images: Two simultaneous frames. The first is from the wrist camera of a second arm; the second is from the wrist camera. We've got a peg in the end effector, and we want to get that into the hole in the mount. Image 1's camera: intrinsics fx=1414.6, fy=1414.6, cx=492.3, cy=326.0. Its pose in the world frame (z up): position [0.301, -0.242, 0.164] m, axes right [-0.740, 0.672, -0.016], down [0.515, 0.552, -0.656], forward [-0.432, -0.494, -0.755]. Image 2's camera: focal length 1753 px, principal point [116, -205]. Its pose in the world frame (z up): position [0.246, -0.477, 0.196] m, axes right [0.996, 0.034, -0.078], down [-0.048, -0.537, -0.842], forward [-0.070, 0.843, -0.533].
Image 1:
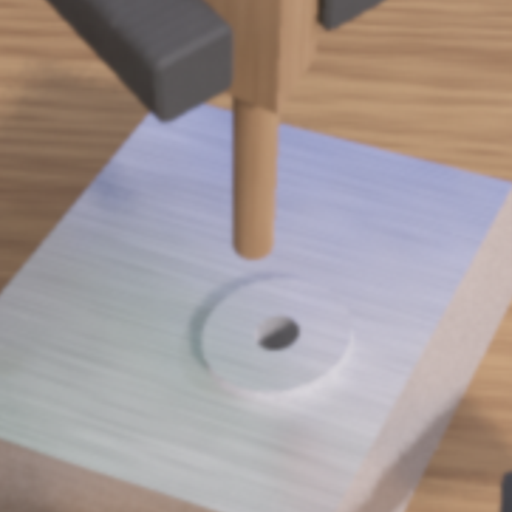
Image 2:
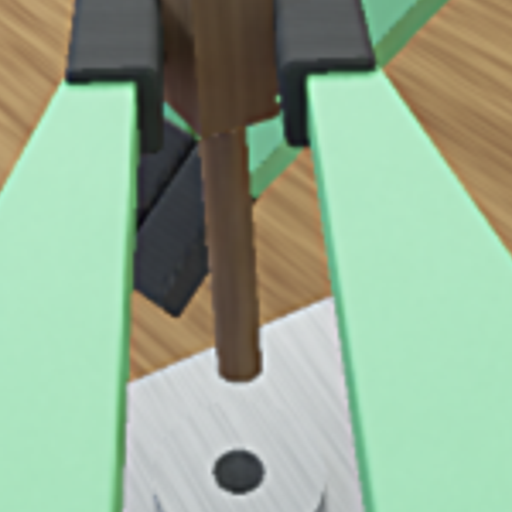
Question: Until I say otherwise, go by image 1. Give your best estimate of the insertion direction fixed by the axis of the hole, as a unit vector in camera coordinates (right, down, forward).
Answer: [0.02, 0.66, 0.75]
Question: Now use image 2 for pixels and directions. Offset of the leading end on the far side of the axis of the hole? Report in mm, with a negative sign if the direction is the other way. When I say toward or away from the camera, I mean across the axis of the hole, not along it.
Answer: 0
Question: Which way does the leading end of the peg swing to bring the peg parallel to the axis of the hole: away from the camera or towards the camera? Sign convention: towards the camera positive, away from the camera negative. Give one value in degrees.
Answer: -14
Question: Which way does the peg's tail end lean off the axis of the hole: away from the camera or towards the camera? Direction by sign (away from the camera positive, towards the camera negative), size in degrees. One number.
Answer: +14
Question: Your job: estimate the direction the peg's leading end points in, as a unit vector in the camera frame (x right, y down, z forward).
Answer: [0.08, 0.95, 0.31]
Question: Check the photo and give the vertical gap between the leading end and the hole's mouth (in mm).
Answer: 17 mm
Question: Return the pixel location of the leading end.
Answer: [240, 372]
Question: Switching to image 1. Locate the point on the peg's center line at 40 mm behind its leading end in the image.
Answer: [258, 11]
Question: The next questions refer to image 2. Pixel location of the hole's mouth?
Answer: [238, 471]
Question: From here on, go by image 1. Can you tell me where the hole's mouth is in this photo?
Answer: [277, 333]
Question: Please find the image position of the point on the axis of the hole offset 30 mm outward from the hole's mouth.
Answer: [242, 160]
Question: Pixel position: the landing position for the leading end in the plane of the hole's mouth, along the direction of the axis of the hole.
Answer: [271, 336]
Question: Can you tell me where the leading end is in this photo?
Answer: [252, 244]
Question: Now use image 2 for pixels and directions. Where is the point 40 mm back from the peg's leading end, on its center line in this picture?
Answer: [216, 36]
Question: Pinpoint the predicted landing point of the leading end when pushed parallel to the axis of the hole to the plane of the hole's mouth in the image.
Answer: [246, 471]
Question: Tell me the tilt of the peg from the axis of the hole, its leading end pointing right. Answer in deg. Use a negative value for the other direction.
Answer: +1
